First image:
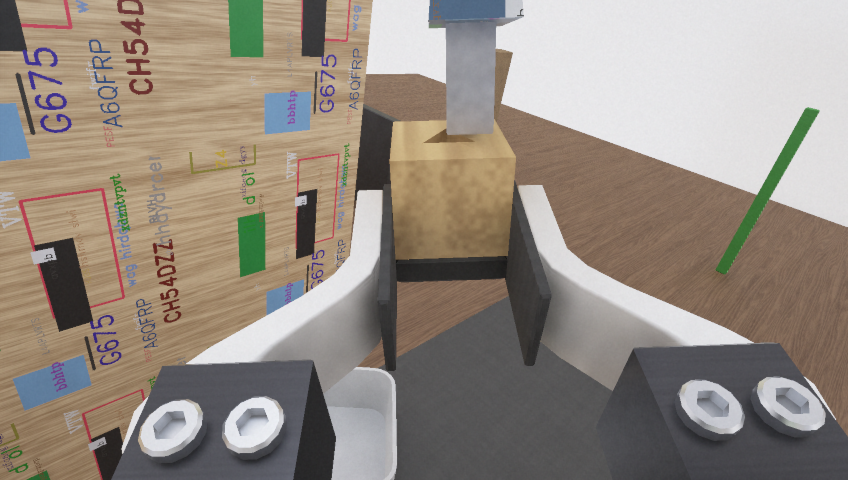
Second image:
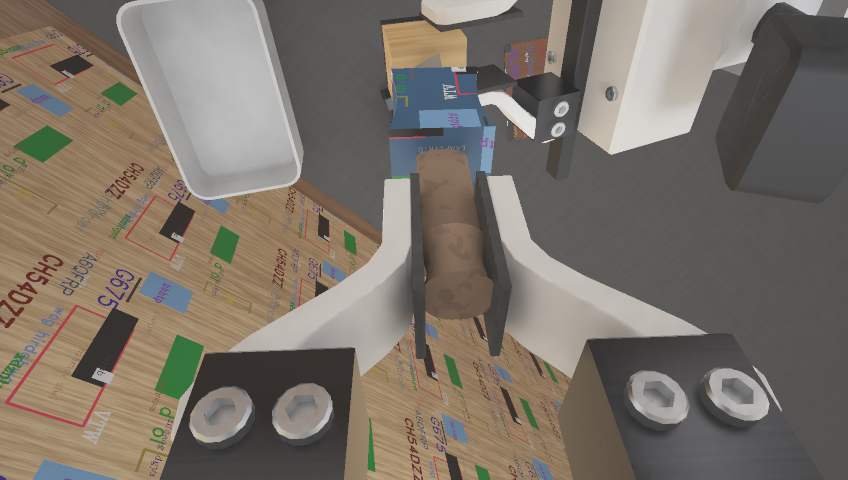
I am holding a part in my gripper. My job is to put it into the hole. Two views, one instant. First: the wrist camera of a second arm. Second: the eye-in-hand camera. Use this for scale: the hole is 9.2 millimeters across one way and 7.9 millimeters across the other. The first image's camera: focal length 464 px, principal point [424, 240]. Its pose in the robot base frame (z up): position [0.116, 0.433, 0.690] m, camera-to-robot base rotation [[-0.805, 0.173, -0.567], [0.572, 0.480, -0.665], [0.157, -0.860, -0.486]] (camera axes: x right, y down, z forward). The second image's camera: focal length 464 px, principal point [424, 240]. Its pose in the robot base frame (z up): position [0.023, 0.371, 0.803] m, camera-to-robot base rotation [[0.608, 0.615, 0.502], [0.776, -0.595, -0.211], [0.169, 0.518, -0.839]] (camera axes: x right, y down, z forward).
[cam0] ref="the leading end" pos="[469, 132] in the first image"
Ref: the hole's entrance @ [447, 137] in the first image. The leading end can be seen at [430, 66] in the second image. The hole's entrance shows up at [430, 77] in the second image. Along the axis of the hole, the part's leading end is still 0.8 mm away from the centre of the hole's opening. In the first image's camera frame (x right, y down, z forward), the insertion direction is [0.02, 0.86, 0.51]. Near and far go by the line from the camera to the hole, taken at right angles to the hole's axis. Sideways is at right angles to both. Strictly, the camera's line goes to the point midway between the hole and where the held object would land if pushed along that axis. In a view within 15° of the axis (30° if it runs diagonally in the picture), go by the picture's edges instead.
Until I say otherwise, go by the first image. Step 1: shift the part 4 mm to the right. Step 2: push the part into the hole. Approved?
No. That move goes the wrong way. Tilt the part's tail end 9° nearer to the camera, pivoting on its leading end. Roll it 2° anticlockwise, as seen from its tail end. Shift the part 4 mm to the left. Then push it straight in.
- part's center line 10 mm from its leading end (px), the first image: [469, 71]
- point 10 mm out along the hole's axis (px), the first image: [448, 78]
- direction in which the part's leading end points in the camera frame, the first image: [0.03, 0.93, 0.37]
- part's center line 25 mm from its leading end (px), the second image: [435, 107]
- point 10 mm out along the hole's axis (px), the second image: [437, 92]
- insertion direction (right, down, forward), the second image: [-0.19, -0.66, 0.73]
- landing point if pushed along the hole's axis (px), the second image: [430, 64]
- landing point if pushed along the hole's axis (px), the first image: [468, 137]
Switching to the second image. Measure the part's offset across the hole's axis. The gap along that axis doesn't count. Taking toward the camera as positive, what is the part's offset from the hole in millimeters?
3 mm
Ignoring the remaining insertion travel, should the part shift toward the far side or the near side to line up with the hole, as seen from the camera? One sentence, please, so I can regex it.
It should shift toward the far side.
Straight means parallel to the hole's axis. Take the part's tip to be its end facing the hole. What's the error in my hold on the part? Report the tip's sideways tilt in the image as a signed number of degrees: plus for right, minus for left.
8°
